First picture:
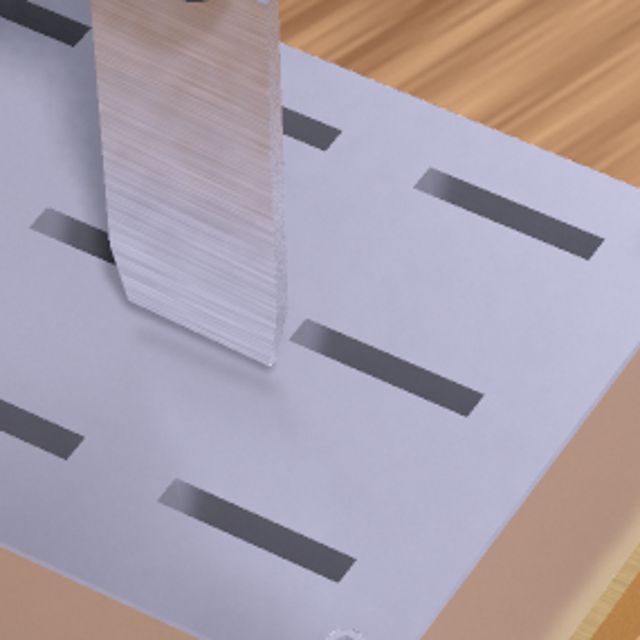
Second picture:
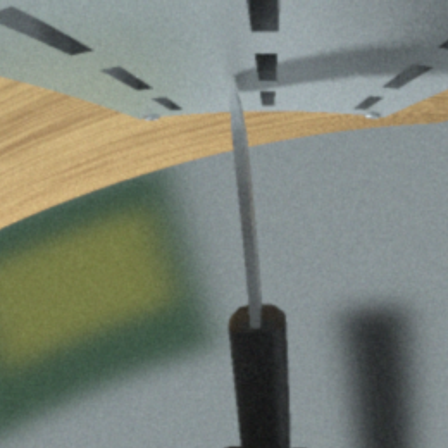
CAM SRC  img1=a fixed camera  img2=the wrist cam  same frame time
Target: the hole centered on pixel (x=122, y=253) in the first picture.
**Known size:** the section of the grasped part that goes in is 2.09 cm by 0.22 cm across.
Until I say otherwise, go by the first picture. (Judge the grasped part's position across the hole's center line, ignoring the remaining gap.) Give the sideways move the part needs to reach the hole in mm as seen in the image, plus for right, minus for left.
-6.9 mm
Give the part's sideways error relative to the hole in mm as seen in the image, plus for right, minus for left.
+6.9 mm
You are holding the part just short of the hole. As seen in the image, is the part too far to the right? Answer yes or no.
Yes
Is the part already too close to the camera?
Yes
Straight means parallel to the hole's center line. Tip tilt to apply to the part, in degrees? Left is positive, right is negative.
-4°
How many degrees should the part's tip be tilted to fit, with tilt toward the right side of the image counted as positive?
4°
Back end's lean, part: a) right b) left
a
